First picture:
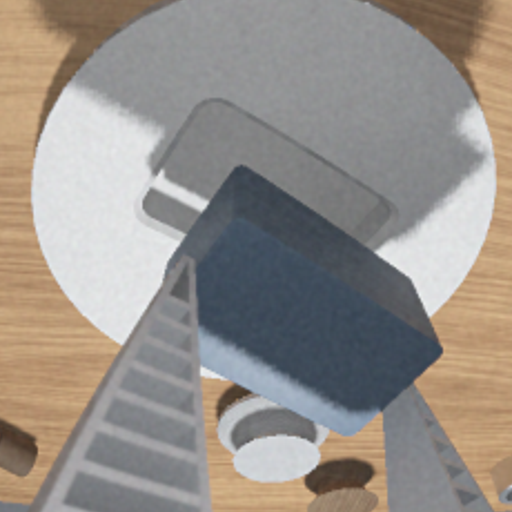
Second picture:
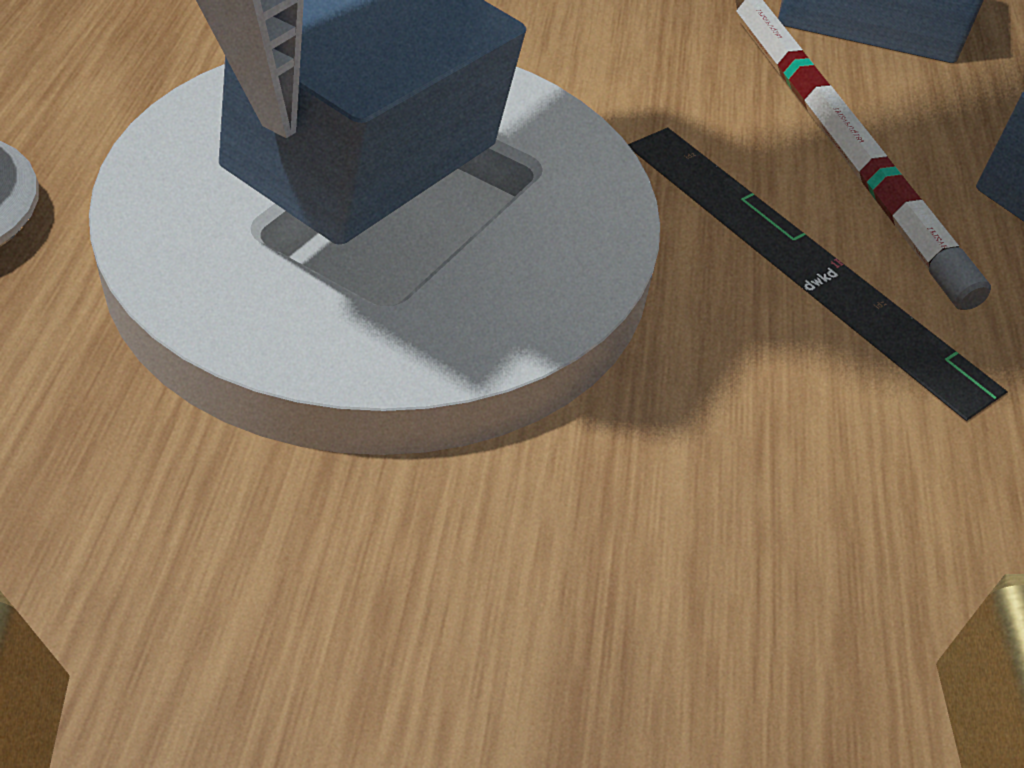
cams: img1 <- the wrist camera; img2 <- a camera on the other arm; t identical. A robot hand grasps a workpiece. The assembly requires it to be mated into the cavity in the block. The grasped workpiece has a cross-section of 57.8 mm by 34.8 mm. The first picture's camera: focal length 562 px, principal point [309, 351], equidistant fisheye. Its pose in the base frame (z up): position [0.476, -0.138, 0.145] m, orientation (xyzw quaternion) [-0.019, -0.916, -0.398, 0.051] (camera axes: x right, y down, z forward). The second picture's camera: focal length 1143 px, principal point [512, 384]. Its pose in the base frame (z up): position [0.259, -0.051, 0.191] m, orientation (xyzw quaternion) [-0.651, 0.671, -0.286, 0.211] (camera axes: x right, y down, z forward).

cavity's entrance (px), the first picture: [269, 211]
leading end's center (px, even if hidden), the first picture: [292, 272]
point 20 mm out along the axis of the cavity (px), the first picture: [273, 255]
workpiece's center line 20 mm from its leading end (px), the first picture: [298, 316]
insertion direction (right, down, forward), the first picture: [-0.11, -0.73, 0.68]
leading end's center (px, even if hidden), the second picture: [364, 152]
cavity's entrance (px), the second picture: [402, 196]
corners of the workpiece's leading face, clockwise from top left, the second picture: [217, 164], [385, 73], [495, 142], [338, 247]
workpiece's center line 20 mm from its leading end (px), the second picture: [377, 76]
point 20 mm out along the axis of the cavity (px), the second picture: [404, 127]
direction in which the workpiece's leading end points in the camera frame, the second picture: [-0.23, 0.66, 0.71]
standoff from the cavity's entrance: 16.4 mm
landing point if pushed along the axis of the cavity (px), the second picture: [364, 209]
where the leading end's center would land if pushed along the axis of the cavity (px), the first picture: [287, 237]
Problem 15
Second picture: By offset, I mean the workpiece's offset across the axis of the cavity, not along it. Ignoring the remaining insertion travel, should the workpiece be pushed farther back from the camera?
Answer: Yes.
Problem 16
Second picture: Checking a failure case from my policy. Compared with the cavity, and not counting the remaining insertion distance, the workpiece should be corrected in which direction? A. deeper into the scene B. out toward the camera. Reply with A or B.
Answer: A
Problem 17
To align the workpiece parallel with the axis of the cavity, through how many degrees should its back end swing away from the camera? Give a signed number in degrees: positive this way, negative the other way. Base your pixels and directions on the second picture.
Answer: -1
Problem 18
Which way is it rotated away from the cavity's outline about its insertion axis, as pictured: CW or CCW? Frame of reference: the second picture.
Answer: CW
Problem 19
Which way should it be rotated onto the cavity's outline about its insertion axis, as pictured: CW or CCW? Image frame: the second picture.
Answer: CCW
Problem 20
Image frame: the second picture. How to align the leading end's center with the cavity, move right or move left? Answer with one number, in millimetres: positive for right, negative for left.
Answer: 8.9
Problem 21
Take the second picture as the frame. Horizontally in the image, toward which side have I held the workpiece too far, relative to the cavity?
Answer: The left.
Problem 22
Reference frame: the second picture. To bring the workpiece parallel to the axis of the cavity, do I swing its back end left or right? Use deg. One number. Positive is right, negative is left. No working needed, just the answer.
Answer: -8
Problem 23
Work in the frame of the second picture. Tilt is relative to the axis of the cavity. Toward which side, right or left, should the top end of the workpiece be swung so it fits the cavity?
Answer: left
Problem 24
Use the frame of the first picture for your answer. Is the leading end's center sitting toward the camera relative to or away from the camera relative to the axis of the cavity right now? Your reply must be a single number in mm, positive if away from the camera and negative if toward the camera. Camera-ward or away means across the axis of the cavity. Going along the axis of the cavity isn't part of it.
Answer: 9.2
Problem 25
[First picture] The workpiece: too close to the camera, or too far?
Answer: Too far
